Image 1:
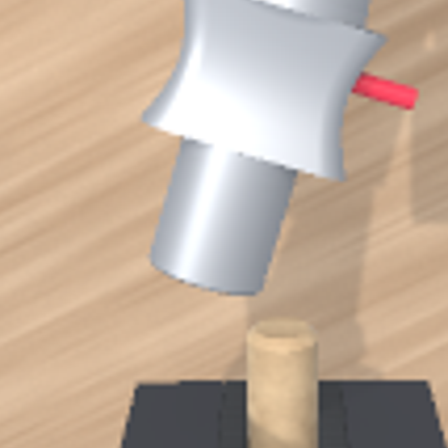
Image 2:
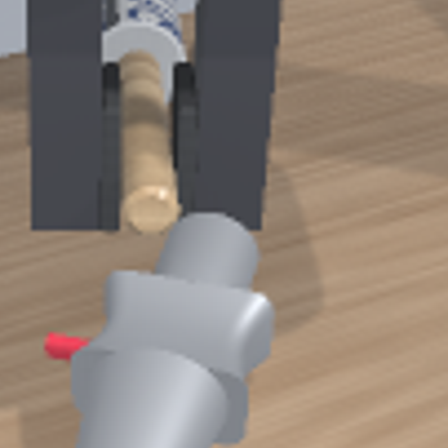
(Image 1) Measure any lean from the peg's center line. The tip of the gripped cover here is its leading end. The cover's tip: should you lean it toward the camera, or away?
away

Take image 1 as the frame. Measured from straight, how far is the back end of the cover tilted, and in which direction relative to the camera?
10°, away from the camera

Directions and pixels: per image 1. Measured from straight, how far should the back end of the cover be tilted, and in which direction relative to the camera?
10°, toward the camera

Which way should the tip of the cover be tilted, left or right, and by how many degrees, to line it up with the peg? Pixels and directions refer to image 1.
Right, 17 degrees

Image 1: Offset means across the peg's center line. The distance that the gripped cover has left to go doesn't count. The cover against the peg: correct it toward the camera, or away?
toward the camera

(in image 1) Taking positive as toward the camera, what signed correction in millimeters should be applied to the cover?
+2.5 mm

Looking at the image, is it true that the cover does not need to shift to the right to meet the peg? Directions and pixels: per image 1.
No

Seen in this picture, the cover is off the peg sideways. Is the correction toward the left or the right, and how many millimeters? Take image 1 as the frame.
Toward the right, 6.8 mm
